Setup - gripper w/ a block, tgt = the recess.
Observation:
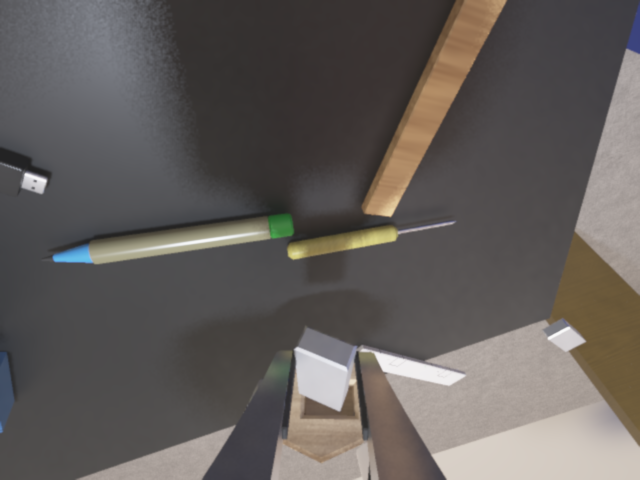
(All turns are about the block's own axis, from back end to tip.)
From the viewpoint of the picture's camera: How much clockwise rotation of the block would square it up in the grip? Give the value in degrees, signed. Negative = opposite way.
-22
